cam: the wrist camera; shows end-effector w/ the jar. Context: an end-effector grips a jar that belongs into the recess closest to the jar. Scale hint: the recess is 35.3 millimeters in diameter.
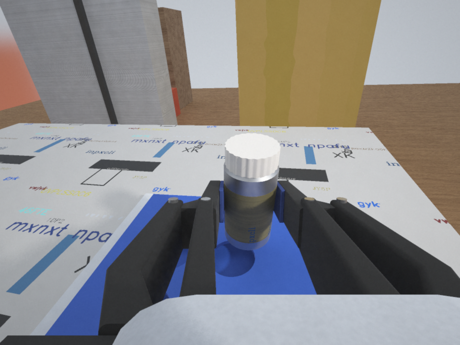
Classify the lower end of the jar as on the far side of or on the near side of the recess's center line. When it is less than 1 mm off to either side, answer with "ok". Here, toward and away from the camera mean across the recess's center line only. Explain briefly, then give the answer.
Lower end at (247, 233), recess at (232, 257)
Gap along the axis ≈ 20.5 mm
Pushed straight in, it lands at (247, 252)
Its miss has a component of 3.4 px to the far side
Scale that way ≈ 1.02 px/mm
Offset = 3.4 / 1.02 = 3.3 mm
Final answer: Far side
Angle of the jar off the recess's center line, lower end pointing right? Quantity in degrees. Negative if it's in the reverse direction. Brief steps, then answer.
Lower end at (247, 233)
50 mm back along its center line: (250, 178)
If it were straight, that would be at (245, 175)
The difference has a component of 4.5 px right
At about 1.59 px/mm, that's 4.5 / 1.59 = 2.8 mm
Its top leans asin(2.8 / 50) = 3° that way, so its lower end points left
Final answer: -3
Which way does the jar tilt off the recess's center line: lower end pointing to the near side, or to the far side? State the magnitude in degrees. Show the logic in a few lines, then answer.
Lower end at (247, 233)
50 mm back along its center line: (250, 178)
If it were straight, that would be at (245, 175)
The difference has a component of 3.4 px to the near side
At about 0.81 px/mm, that's 3.4 / 0.81 = 4.2 mm
Its top leans asin(4.2 / 50) = 5° that way, so its lower end points to the far side
Final answer: Far side, 5°
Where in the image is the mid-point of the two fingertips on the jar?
(248, 194)
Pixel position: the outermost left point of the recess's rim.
(209, 258)
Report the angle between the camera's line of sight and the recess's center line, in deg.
41°
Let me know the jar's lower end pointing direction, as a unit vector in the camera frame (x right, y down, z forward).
[0.00, 0.83, 0.56]
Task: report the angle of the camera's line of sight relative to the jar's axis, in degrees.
42°
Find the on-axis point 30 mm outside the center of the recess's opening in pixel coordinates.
(229, 227)
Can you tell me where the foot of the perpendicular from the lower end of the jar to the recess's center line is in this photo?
(230, 237)
